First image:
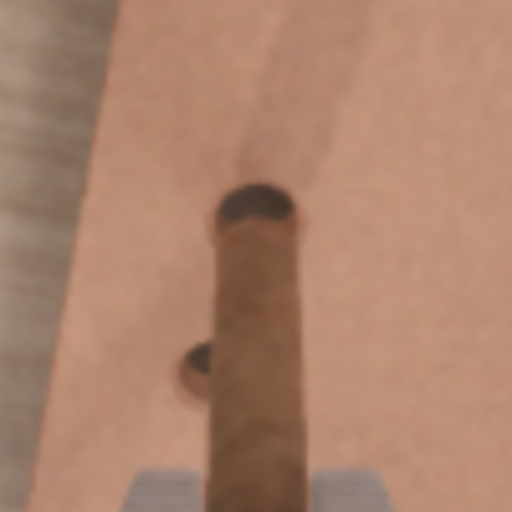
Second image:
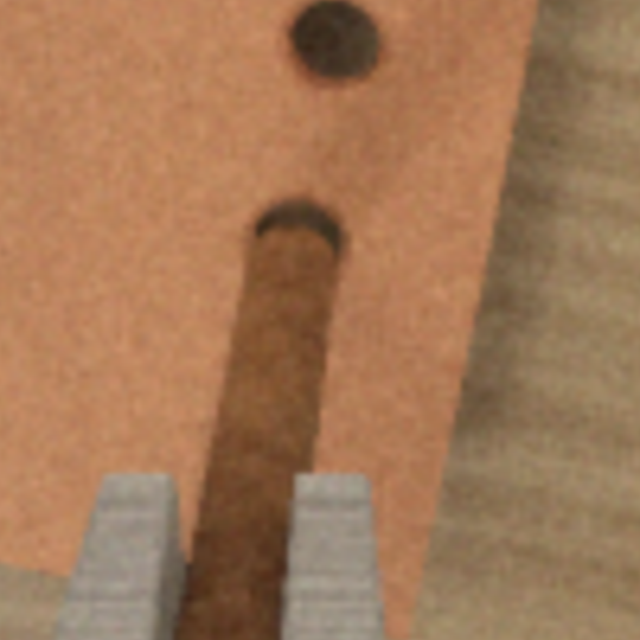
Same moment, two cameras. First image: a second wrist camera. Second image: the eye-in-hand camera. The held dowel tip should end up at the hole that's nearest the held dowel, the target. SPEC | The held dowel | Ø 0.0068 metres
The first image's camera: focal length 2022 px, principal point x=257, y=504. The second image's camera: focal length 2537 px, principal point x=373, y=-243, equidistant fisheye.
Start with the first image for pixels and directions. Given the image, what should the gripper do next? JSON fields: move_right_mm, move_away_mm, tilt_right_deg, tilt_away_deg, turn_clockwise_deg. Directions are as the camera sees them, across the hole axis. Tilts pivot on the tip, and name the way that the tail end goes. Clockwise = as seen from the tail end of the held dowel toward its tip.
{"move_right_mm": 0.0, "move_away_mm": 0.0, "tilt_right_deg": 1, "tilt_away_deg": 8, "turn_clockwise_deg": 0}
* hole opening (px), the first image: x=257, y=225
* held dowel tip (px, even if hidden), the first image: x=257, y=252
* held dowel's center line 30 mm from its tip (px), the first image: x=257, y=436
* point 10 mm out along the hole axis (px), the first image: x=258, y=293
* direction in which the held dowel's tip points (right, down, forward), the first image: [0.00, -0.53, 0.85]
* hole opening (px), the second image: x=296, y=248
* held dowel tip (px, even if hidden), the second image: x=292, y=263
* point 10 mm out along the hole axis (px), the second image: x=284, y=287
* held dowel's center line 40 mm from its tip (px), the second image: x=249, y=540
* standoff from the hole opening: 0.0041 m
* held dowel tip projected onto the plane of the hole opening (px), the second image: x=296, y=248
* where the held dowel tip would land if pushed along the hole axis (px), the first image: x=256, y=225
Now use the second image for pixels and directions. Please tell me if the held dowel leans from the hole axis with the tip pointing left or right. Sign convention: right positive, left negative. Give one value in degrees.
-3
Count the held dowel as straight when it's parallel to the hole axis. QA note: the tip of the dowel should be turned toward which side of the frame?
Right
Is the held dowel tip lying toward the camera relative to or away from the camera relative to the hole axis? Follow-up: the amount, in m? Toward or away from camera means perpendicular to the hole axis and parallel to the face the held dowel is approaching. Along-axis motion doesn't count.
0.0000 m
